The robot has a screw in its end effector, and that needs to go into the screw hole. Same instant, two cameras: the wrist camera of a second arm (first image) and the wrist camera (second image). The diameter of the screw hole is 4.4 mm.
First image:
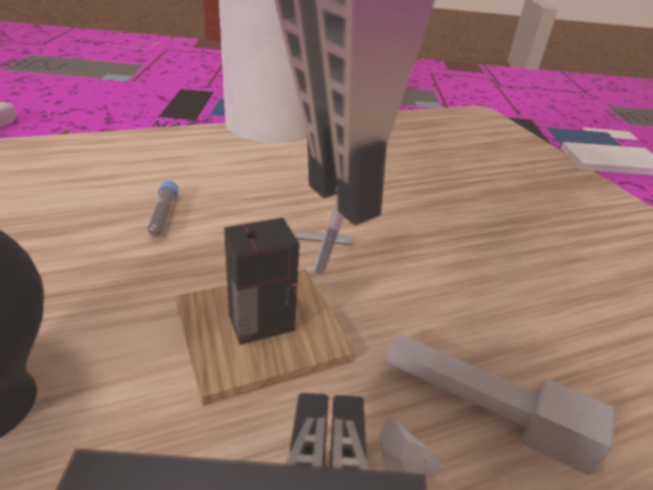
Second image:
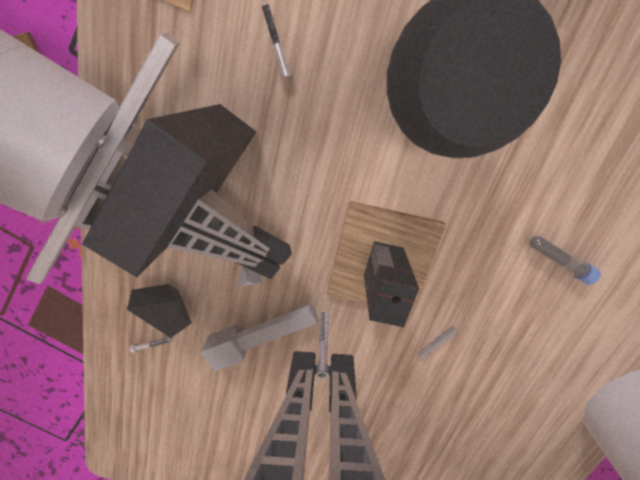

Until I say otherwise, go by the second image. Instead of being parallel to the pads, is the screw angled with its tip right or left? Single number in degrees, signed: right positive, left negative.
-0.8
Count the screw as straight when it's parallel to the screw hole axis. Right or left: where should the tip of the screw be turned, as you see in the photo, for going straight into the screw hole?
left
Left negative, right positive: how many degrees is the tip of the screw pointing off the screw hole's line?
1.8°
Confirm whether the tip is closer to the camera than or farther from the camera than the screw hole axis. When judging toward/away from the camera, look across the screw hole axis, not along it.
farther
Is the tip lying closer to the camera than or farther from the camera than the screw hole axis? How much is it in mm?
0.9 mm farther
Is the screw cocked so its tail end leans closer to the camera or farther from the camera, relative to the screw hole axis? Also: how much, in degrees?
15.8 degrees farther
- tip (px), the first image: (318, 272)
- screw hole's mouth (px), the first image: (252, 235)
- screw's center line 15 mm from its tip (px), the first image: (332, 230)
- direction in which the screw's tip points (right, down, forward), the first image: [-0.30, 0.85, 0.43]
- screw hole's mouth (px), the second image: (396, 300)
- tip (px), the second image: (324, 313)
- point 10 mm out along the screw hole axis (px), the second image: (399, 312)
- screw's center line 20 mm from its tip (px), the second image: (323, 351)
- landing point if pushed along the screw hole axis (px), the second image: (325, 307)
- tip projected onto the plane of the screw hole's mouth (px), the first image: (317, 284)
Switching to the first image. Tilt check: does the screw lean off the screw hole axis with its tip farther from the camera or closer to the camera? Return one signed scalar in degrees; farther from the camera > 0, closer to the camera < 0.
-8.8
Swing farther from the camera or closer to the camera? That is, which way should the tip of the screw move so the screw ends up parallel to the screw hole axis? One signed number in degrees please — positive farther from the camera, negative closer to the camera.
8.8
